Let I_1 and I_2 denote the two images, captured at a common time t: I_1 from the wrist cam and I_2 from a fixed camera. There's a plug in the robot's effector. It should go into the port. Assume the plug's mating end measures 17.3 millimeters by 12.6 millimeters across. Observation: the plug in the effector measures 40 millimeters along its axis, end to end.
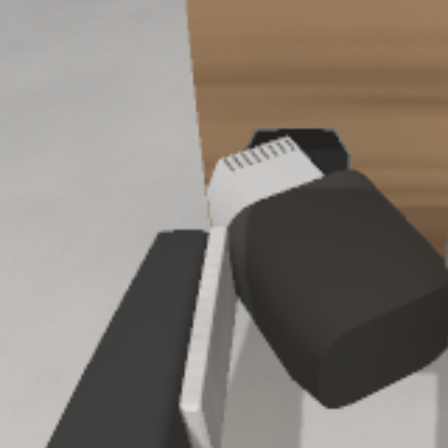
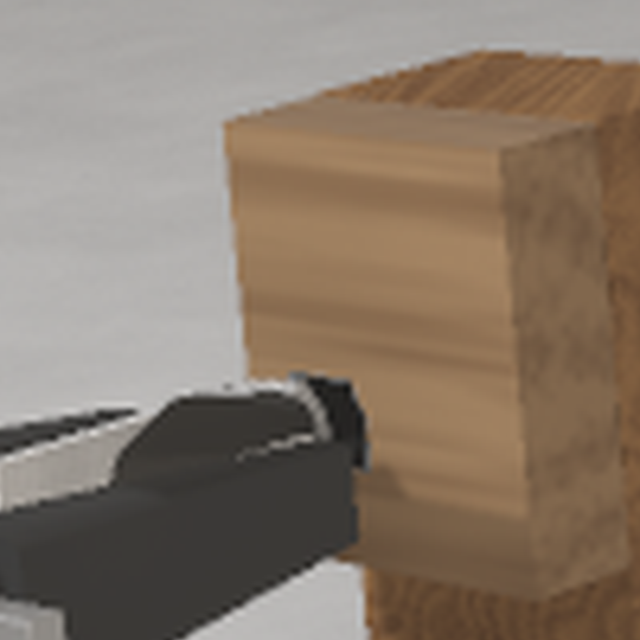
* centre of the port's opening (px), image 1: (296, 161)
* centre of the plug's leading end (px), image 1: (255, 178)
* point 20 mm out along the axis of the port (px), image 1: (291, 240)
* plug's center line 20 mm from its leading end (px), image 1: (316, 254)
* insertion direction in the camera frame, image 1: [-0.02, -0.65, 0.76]
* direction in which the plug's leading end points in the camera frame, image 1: [-0.51, -0.60, 0.61]
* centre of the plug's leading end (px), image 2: (270, 422)
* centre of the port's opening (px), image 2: (324, 420)
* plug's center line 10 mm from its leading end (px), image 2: (250, 444)
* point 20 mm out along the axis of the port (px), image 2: (221, 453)
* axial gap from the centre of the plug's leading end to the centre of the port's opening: 4.7 mm
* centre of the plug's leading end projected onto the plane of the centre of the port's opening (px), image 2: (294, 414)
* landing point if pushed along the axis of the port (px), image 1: (258, 161)
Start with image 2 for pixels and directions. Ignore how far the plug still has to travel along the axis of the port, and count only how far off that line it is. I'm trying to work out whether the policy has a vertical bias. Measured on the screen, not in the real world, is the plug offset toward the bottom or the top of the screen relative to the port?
Top
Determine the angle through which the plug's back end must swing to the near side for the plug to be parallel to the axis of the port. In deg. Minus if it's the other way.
-28
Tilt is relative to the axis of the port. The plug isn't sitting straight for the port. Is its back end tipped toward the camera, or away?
Toward
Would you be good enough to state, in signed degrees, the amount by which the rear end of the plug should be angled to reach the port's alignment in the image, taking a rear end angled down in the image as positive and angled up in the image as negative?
-12°
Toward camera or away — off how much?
6.0 mm away from the camera.
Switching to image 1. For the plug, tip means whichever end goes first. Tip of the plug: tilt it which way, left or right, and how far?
30° to the right
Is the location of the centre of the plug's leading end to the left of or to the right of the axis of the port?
left
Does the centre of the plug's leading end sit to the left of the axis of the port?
yes
